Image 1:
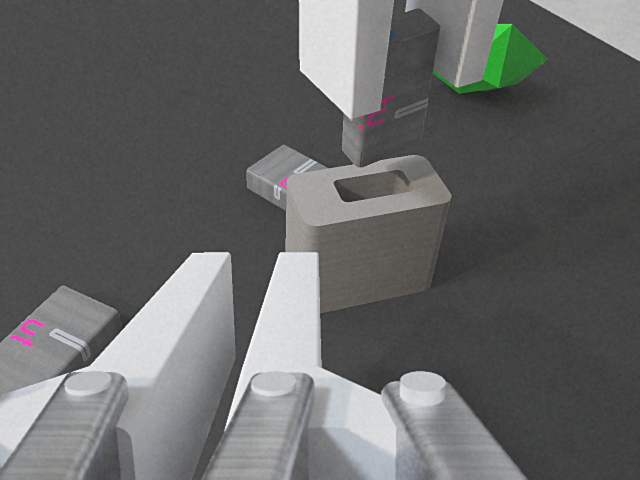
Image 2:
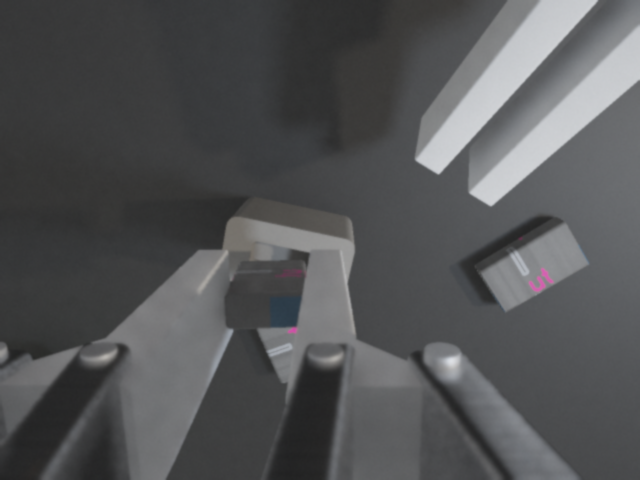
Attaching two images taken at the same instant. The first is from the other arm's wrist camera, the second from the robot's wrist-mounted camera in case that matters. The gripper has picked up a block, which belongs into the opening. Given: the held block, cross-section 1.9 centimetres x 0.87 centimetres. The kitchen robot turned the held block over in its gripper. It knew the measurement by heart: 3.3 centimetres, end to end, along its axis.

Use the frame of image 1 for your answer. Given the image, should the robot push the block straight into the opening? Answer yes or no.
No. Tilt the block's tail end 7° away from the camera, pivoting on its tip. Roll it 13° clockwise, as seen from its tail end. Move the block 1 mm left and 1 mm towards the camera. Then slide it straight in.
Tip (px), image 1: (381, 146)
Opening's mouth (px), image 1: (373, 185)
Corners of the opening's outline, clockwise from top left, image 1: (331, 180), (401, 169), (415, 190), (343, 203)
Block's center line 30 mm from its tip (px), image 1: (392, 42)
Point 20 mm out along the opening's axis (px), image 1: (381, 120)
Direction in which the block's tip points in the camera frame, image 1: [-0.01, 0.64, 0.77]
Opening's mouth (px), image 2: (281, 261)
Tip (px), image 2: (272, 274)
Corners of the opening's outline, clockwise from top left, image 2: (252, 240), (315, 253), (309, 281), (247, 268)
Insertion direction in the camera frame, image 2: [0.03, -0.26, 0.97]
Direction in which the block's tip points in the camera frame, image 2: [-0.05, -0.18, 0.98]
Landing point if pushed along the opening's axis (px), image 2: (276, 262)
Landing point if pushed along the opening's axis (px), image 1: (376, 183)
